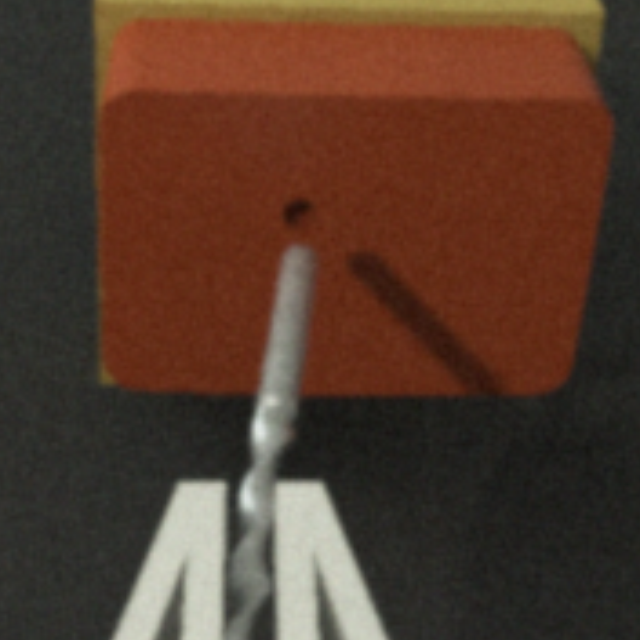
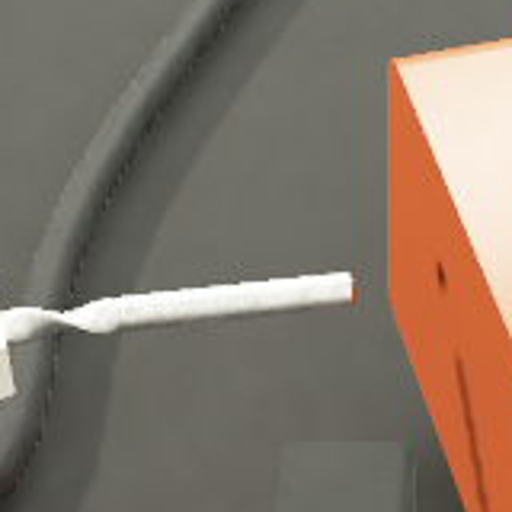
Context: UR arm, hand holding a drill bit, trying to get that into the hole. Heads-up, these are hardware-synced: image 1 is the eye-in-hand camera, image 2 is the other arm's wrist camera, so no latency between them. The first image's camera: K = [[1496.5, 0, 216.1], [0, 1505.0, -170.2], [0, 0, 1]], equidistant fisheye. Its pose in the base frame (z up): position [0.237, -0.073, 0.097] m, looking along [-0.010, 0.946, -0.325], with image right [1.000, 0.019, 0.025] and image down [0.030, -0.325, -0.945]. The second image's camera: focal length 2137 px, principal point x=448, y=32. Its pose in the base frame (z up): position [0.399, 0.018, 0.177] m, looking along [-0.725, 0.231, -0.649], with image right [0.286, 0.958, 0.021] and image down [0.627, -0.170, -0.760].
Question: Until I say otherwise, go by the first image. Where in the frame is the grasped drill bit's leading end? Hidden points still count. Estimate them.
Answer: x=301, y=258
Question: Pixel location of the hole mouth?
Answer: x=300, y=214
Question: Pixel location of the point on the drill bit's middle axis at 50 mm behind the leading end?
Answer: x=243, y=610
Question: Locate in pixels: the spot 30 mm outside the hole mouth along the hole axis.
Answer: x=309, y=388
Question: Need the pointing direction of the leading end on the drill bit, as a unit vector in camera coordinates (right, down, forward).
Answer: [0.14, -0.31, 0.94]
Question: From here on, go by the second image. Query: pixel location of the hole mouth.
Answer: x=441, y=279
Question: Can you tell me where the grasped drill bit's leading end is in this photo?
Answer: x=353, y=289
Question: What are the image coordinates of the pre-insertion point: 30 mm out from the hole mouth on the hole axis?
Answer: x=171, y=334
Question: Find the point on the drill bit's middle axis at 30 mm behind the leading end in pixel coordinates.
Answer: x=73, y=319
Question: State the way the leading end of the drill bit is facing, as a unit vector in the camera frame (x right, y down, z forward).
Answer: [0.99, -0.09, 0.15]
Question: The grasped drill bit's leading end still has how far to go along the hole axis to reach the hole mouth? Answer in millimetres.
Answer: 10.0 mm
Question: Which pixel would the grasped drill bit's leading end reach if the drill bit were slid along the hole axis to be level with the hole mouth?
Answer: x=441, y=271
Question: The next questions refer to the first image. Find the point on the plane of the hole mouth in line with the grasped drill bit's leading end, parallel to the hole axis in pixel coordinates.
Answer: x=298, y=207
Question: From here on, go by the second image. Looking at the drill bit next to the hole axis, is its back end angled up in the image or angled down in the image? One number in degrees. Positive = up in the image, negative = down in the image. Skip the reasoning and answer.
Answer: 5
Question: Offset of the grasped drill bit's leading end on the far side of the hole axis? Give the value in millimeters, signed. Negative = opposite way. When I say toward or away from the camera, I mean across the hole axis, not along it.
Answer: -0.6
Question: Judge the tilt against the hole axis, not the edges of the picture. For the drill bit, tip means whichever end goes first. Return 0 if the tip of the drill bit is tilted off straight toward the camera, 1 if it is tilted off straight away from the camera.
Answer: 0
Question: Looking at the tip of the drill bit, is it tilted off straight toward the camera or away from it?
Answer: Toward
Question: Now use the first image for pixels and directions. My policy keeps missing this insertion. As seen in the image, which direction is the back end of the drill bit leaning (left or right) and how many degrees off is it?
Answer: Left, 7 degrees
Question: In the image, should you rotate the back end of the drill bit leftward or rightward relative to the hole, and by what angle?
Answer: Rightward, 7°
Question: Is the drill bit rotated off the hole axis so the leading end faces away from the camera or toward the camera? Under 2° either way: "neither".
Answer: neither
